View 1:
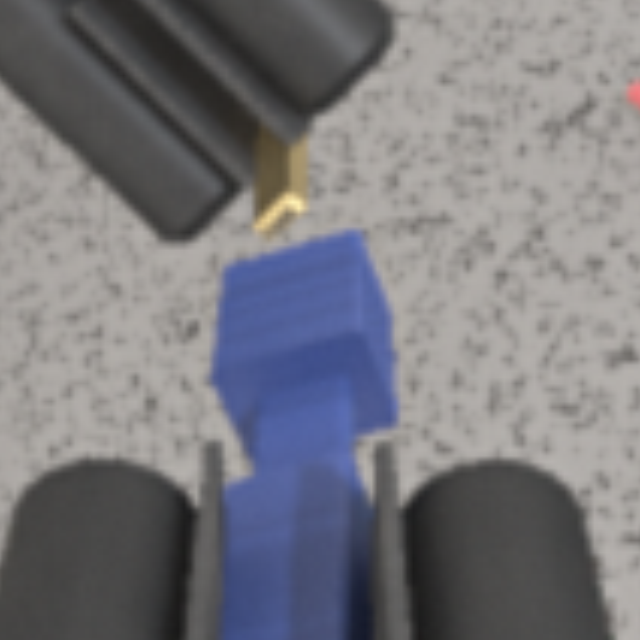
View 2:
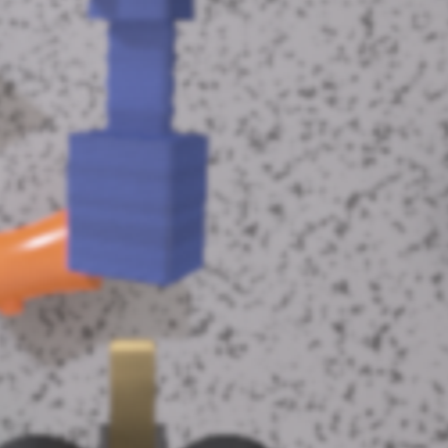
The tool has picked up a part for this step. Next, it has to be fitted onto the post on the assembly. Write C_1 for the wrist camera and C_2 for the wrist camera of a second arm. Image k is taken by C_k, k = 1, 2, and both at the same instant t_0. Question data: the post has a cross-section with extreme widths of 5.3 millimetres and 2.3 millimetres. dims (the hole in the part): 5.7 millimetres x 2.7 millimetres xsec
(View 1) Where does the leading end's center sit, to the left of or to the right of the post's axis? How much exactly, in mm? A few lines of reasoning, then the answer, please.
Leading end at (307, 290), post at (279, 221)
Gap along the axis ≈ 7.3 mm
Pushed straight on, it lands at (307, 248)
Its miss has a component of 28.7 px to the right
Scale that way ≈ 10.35 px/mm
Offset = 28.7 / 10.35 = 2.8 mm
So: Right, 2.8 mm
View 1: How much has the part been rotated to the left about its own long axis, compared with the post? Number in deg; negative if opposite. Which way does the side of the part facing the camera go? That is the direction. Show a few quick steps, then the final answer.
Across its leading end, its midline runs from (239, 309) to (376, 270)
Matched to the post, that would run from (259, 333) to (357, 245)
So it's rolled about 28° to the right
So: -28
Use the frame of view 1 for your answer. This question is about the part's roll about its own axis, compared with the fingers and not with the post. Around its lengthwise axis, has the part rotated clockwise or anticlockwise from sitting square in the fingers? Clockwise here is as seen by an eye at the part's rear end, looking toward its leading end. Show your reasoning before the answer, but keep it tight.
Across its leading end, its midline runs from (239, 309) to (376, 270)
Square in the fingers, that would run from (235, 289) to (379, 291)
So it's rolled about 20° anticlockwise
So: Anticlockwise
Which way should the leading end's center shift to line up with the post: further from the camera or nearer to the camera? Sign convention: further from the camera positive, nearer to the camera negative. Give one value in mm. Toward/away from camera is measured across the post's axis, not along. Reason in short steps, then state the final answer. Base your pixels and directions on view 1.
View 1: leading end at (307, 290), post at (279, 221)
View 2: leading end at (136, 269), post at (132, 340)
Let g be the gap along the axis, d the offset away from view 1's camera, and s the offset to the right in view 1
s ≈ 2.8 mm
In view 1 it looks 6.3 mm out along the axis: 0.51 g + 0.86 d - 0.02 s = 6.3
In view 2 it looks 8.2 mm out along the axis: 0.95 g + 0.21 d + 0.24 s = 8.2
Solving: g = 7.2 mm, d = 3.1 mm
So: -3.1
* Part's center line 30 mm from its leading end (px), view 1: (301, 519)
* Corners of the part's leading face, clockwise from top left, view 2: (63, 271), (108, 254), (206, 268), (168, 288)
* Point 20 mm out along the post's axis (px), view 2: (132, 166)
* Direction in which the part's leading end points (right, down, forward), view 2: [-0.02, 0.98, 0.20]
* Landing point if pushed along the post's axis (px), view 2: (136, 329)
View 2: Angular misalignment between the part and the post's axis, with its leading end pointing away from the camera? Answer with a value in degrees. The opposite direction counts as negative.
0
